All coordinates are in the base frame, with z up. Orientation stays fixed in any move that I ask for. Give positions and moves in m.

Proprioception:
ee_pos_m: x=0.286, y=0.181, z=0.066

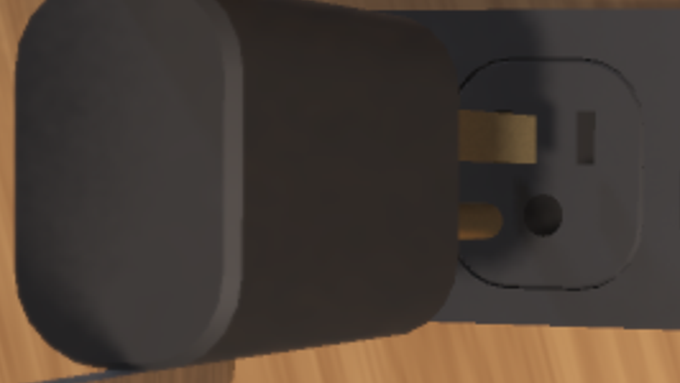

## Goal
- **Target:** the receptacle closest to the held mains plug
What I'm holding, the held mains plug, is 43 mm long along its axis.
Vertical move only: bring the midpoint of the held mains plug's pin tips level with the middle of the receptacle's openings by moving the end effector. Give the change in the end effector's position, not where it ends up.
x=0.000, y=0.000, z=-0.006
